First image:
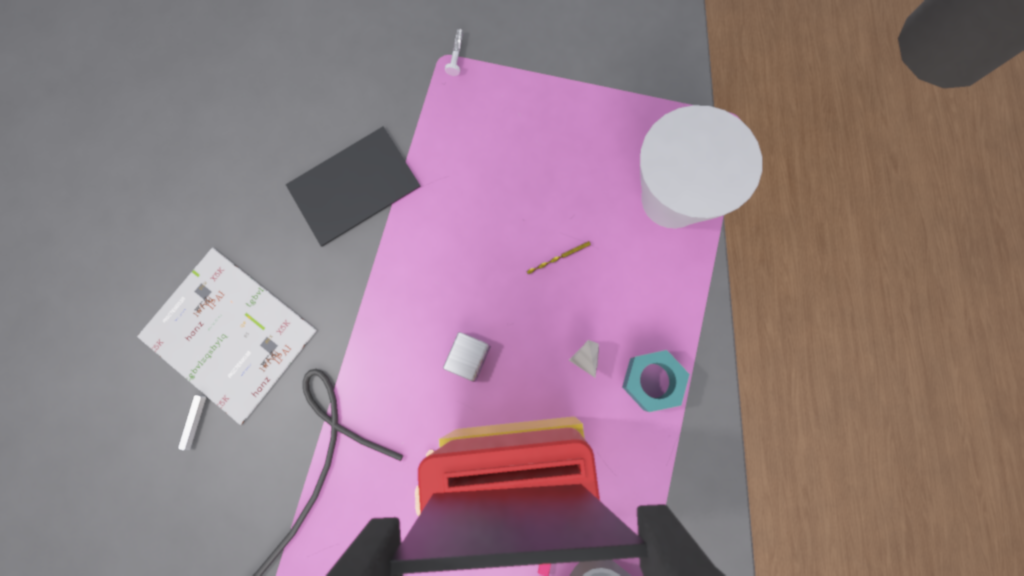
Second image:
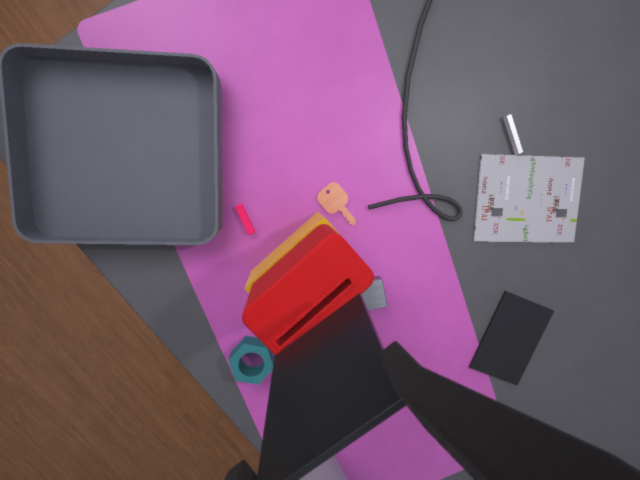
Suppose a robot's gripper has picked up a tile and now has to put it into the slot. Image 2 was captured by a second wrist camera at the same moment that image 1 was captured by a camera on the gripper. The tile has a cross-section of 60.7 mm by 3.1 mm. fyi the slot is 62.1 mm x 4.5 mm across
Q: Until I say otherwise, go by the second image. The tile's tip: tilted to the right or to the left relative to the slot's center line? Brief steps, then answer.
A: Tip at (317, 326)
50 mm back along its center line: (322, 379)
If it were straight, that would be at (328, 370)
The difference has a component of 7.9 px to the left
At about 2.33 px/mm, that's 7.9 / 2.33 = 3.4 mm
Its rear end leans asin(3.4 / 50) = 4° that way, so its tip points to the right
So: Right
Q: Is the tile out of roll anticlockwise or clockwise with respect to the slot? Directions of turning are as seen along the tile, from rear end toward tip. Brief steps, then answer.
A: Across its tip, its midline runs from (276, 357) to (361, 294)
Matched to the slot, that would run from (278, 359) to (359, 292)
So it's rolled about 3° clockwise
So: Clockwise
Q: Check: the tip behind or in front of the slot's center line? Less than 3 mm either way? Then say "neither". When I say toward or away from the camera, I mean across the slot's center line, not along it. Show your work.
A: Tip at (317, 326), slot at (313, 312)
Gap along the axis ≈ 28.4 mm
Pushed straight in, it lands at (313, 309)
Its miss has a component of 2.8 px toward the viewer
Scale that way ≈ 1.5 px/mm
Offset = 2.8 / 1.5 = 1.9 mm
So: neither
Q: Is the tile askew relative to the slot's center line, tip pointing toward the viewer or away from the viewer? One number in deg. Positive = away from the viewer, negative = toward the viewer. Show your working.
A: If it were straight, the tile would be seen about 22° from end-on
It's seen about 26° from end-on
Its rear end leans 26 - 22 = 4° away from the viewer, so its tip points toward the viewer
So: -4
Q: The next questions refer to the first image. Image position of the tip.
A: (507, 492)
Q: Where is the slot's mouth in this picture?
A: (514, 475)
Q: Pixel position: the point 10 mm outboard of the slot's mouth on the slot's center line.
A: (513, 479)
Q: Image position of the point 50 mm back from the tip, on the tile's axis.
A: (513, 519)
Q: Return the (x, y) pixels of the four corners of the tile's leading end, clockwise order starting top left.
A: (433, 492), (581, 483), (581, 491), (433, 500)
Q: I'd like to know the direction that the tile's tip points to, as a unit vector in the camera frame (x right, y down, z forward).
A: [-0.04, 0.22, 0.98]
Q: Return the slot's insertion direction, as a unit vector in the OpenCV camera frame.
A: [0.05, 0.18, 0.98]
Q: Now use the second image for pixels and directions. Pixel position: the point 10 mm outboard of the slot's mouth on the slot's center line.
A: (315, 318)
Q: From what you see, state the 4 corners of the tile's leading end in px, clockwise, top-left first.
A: (274, 355), (359, 292), (362, 296), (277, 359)
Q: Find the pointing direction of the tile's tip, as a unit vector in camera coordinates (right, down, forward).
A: [-0.04, -0.23, 0.97]
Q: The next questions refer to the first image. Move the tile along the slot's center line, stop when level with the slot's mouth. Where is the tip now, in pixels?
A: (511, 479)
